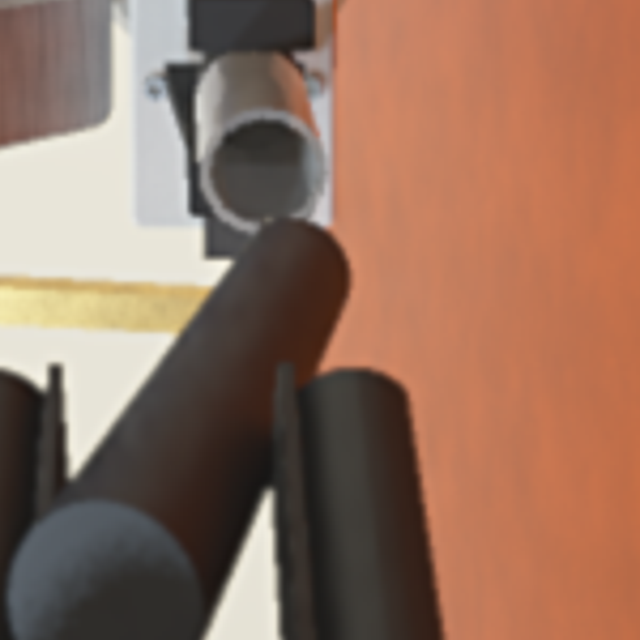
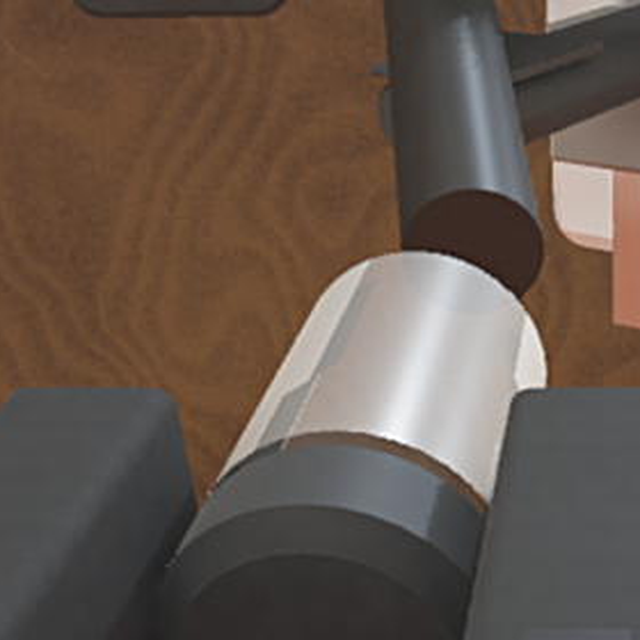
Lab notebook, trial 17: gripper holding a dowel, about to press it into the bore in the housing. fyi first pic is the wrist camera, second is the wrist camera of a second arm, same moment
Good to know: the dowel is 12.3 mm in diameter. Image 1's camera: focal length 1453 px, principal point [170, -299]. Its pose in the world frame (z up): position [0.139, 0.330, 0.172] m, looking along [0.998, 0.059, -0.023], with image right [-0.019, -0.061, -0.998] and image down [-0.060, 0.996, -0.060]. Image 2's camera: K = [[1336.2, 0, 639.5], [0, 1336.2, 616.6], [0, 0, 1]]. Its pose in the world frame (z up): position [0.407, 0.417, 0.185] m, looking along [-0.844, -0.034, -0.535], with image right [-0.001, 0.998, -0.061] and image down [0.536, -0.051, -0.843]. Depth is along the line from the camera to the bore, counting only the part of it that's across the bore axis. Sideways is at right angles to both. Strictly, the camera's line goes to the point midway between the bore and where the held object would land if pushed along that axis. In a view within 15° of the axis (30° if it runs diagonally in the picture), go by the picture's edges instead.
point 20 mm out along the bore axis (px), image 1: [274, 237]
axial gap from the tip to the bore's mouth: 2.9 cm
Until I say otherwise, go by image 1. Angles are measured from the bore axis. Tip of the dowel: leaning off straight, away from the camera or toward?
Away
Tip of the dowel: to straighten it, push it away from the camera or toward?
Toward
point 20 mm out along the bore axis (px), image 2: [458, 271]
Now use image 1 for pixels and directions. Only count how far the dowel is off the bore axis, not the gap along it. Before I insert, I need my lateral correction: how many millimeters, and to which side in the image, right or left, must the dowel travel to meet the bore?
1 mm, left
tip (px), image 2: [473, 253]
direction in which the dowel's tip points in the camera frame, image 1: [0.24, 0.10, 0.97]
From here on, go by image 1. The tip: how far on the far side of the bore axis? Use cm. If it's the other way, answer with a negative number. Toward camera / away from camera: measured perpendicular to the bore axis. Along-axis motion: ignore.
0.0
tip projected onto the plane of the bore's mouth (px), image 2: [429, 392]
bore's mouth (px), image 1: [263, 171]
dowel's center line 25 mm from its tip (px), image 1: [251, 351]
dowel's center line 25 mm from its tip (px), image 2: [454, 114]
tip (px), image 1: [294, 275]
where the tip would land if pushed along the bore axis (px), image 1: [275, 172]
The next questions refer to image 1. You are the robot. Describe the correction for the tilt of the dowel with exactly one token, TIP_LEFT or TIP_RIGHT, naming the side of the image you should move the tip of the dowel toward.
TIP_LEFT
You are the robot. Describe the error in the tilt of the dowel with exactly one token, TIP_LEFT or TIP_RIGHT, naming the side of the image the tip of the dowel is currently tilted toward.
TIP_RIGHT
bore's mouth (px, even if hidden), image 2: [424, 371]
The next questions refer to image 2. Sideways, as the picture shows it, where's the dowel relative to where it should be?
Too far right
